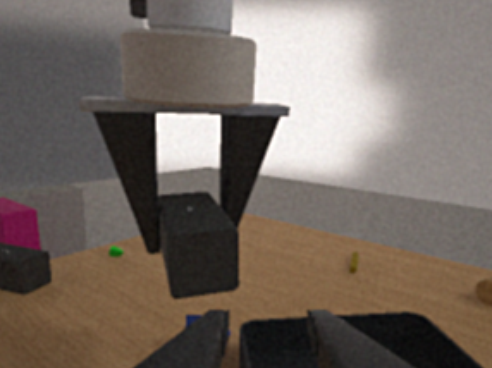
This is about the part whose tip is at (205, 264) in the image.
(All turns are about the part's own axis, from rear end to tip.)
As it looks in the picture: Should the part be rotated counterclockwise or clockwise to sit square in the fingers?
Clockwise

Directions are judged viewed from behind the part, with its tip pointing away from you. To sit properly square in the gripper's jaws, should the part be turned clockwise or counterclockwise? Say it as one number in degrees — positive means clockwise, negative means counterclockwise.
-2
